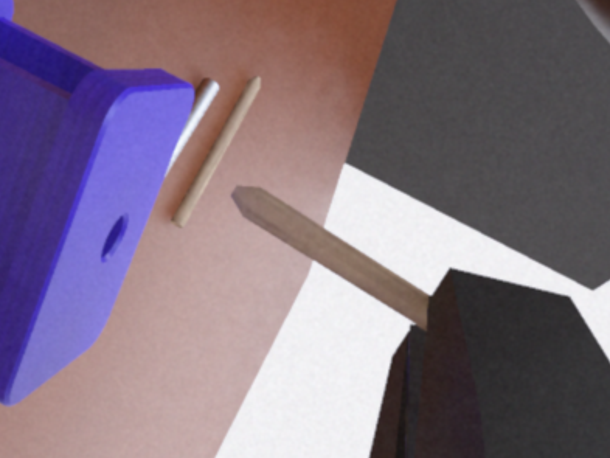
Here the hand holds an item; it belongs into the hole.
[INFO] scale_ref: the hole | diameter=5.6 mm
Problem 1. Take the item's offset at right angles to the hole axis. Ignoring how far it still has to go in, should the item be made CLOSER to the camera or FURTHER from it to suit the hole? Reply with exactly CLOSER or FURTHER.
FURTHER
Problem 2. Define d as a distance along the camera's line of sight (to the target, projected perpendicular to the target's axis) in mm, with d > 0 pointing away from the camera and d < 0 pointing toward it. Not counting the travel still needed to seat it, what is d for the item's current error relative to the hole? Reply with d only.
-1.8
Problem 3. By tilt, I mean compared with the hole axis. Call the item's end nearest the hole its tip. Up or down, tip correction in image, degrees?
Down 5°
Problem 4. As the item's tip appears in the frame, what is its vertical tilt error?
Tip tilted up
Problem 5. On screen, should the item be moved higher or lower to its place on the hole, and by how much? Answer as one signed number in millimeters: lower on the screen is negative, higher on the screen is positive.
-11.1 mm
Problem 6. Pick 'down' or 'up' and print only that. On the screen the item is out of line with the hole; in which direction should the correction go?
down
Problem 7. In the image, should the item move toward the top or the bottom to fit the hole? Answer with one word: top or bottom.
bottom
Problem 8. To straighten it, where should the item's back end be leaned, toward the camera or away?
It should be leaned toward the camera.
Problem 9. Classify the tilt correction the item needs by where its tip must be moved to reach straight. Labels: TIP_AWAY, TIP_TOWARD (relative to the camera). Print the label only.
TIP_AWAY
